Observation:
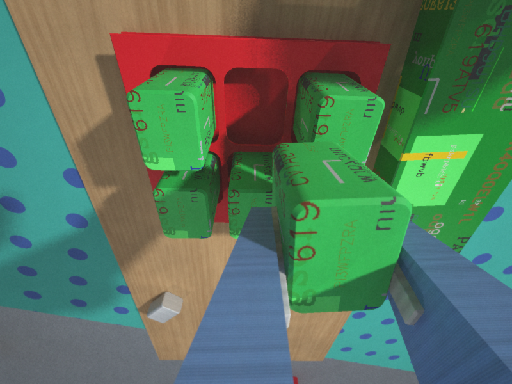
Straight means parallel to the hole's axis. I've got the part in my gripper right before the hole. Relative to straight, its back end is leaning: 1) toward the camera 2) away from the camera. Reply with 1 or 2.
1

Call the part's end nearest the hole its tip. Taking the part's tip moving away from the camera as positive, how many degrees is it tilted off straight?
10°

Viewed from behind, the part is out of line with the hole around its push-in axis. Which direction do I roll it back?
Clockwise

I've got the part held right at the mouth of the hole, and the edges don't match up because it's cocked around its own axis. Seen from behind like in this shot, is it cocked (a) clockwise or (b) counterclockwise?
b

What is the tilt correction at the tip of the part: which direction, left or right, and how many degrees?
Right, 3°

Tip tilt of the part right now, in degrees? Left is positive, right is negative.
+3°

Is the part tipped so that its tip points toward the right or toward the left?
Its tip points toward the left.

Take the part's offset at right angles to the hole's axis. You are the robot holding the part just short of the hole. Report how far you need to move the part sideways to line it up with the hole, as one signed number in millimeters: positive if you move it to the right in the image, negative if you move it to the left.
-13.9 mm

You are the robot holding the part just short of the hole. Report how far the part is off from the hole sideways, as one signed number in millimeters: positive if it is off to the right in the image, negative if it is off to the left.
+13.9 mm

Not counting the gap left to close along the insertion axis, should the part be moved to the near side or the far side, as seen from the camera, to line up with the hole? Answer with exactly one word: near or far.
near

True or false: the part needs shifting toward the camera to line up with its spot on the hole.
True
